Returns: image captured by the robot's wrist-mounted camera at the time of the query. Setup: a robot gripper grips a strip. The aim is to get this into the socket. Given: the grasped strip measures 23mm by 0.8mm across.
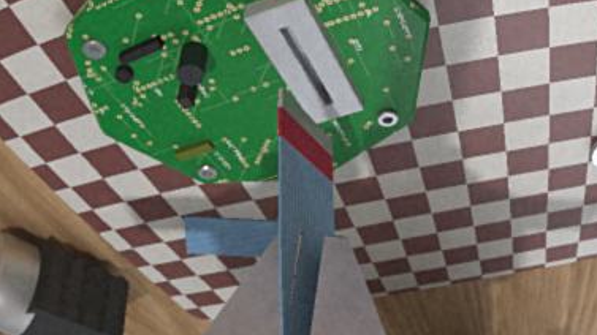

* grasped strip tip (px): [307, 116]
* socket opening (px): [307, 68]
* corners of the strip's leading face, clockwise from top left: [278, 89], [282, 88], [331, 139], [328, 140]
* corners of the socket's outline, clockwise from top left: [279, 30], [288, 26], [333, 103], [325, 105]
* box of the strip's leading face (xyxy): [278, 88, 331, 140]
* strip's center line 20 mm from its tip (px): [308, 210]
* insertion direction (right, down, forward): [-0.10, -0.84, 0.53]
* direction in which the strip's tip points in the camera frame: [-0.08, -0.94, 0.33]
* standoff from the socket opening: 13.3 mm
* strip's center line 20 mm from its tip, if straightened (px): [308, 199]
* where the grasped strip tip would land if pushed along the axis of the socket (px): [307, 69]

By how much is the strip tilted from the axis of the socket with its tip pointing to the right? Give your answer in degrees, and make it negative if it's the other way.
0

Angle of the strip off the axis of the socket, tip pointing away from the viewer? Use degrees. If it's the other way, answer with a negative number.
-12

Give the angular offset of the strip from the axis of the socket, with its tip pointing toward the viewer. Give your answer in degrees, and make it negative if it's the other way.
12

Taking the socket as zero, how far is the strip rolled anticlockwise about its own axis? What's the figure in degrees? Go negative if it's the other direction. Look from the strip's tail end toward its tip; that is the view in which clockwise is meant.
1

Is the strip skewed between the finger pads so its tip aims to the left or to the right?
left

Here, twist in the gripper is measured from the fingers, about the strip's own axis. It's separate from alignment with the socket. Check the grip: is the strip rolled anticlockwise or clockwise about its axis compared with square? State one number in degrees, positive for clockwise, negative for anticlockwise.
-20
